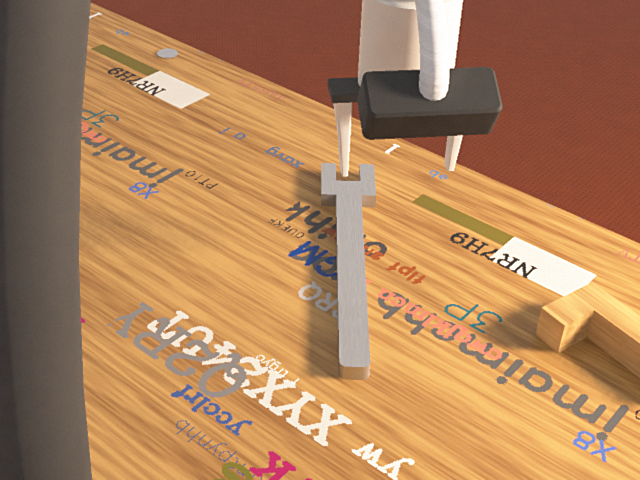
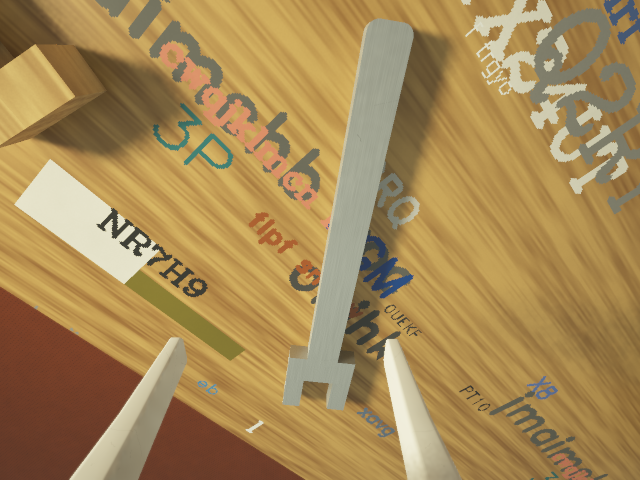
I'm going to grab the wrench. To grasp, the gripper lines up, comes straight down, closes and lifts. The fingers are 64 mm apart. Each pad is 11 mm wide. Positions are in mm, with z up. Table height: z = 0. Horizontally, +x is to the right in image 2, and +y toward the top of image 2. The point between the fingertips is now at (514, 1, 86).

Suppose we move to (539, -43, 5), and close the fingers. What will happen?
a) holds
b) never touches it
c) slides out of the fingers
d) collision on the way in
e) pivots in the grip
a

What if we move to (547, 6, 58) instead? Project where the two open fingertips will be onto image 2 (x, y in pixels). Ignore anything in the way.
(291, 283) and (458, 284)

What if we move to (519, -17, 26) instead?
(240, 284) and (370, 285)

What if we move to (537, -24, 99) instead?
(254, 435) and (453, 435)

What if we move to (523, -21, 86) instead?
(221, 396) and (404, 396)

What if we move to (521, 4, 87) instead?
(201, 343) and (405, 344)

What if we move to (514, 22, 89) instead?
(168, 299) and (392, 301)

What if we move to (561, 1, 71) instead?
(328, 316) and (505, 317)
